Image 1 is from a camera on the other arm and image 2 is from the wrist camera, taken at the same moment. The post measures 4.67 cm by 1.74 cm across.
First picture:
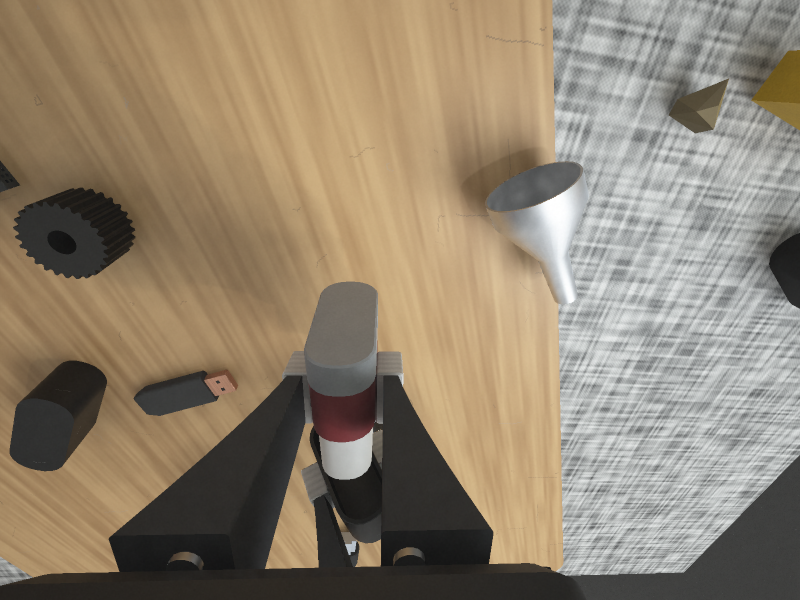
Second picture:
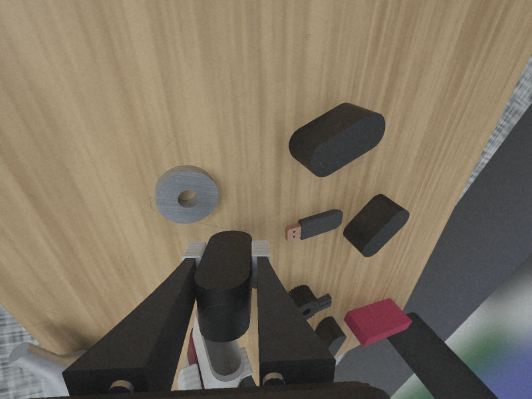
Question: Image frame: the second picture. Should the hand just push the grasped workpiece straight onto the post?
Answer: No. Swing the grasped workpiece's rear end 13° right and 8° toward the camera, pivoting on its leading end. Roll it 27° counterclockwise, as seen from its rear end. Shift the grasped workpiece 0.9 mm left and 3.5 mm toward the camera. Then slide it straight on.
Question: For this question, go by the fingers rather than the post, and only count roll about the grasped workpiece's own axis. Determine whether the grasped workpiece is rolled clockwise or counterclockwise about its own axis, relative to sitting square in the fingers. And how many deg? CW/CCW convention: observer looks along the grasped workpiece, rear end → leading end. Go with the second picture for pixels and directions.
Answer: 2° clockwise
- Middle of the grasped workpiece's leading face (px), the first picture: (347, 461)
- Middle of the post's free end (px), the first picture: (350, 425)
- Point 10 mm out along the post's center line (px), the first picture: (351, 442)
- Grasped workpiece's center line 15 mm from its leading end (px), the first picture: (353, 475)
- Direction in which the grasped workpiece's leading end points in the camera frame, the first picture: [-0.09, -0.71, -0.70]
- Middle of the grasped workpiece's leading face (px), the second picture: (229, 299)
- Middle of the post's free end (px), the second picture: (218, 336)
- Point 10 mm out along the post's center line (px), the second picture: (221, 324)
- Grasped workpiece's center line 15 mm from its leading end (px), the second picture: (227, 274)
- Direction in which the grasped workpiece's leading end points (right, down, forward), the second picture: [-0.01, 0.94, 0.33]
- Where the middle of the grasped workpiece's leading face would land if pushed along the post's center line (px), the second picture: (221, 330)
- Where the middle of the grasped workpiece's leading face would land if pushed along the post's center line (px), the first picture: (344, 420)
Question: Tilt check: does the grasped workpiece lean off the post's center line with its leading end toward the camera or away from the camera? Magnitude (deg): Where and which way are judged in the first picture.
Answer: 13° toward
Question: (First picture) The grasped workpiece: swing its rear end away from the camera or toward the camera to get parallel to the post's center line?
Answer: Toward
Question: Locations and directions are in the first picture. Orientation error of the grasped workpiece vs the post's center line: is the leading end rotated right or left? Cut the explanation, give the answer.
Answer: Left
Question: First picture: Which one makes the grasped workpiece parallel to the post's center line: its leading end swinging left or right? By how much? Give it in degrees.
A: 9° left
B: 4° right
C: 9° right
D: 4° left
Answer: C
